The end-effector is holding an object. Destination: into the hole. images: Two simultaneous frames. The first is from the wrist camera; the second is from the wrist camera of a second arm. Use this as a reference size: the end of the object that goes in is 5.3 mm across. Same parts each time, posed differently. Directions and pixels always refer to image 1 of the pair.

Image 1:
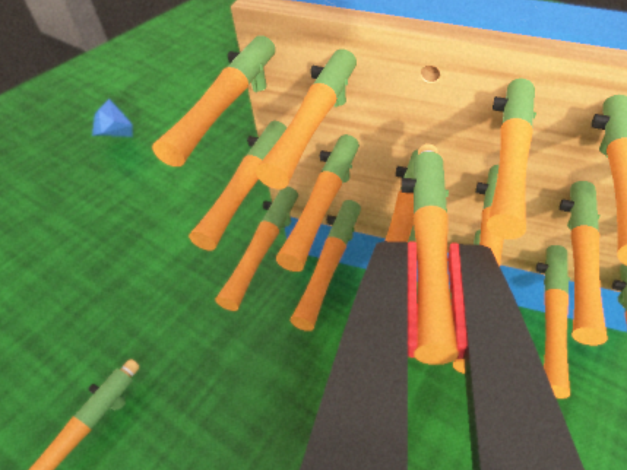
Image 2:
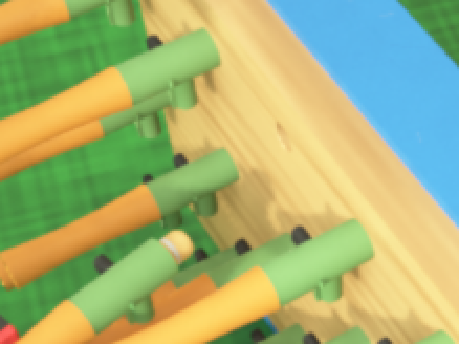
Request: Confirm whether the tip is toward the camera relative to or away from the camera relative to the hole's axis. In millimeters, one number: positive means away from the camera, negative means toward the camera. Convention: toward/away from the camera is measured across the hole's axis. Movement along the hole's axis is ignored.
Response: 7.1

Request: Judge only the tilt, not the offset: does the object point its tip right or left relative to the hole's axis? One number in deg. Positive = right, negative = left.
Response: -13

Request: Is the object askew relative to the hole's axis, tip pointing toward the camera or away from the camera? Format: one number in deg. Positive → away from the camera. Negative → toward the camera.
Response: 4

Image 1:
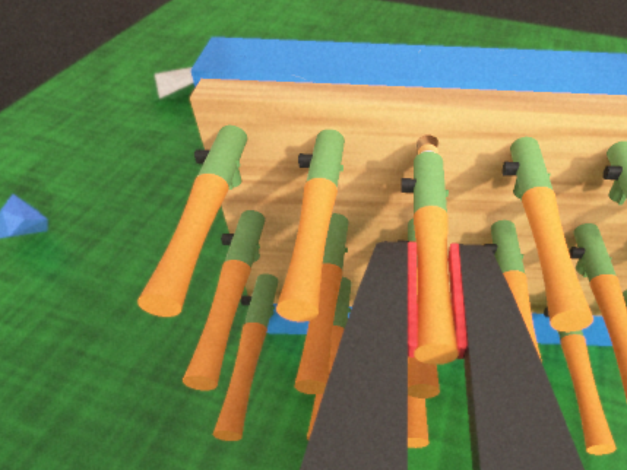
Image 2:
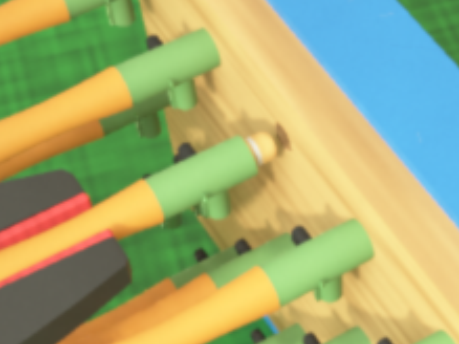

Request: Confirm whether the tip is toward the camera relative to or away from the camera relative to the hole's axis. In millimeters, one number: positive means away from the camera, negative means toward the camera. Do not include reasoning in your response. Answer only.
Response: 0.0

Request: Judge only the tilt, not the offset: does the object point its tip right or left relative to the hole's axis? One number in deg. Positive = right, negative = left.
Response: 0

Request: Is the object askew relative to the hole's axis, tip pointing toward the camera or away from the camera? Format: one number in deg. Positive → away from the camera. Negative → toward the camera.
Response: 0

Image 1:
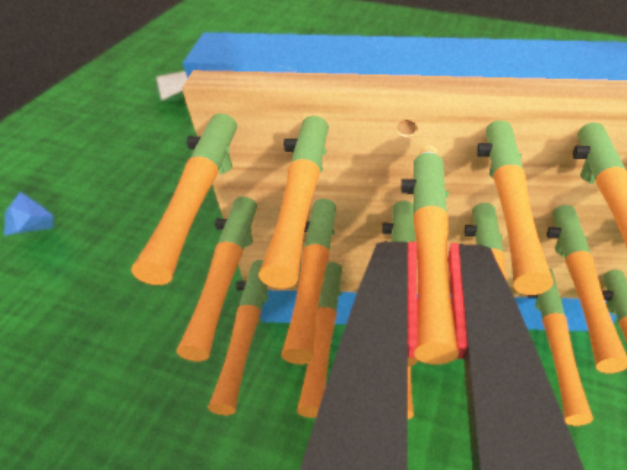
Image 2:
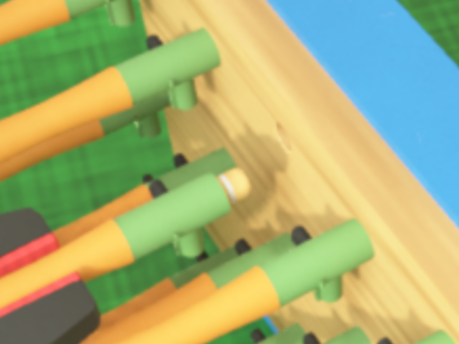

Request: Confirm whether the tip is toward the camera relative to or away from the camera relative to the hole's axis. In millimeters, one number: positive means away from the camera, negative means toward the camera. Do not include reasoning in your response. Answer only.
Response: -0.9

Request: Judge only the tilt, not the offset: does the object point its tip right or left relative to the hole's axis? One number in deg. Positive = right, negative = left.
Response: 0

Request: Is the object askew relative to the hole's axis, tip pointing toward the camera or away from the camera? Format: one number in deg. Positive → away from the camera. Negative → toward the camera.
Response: 0
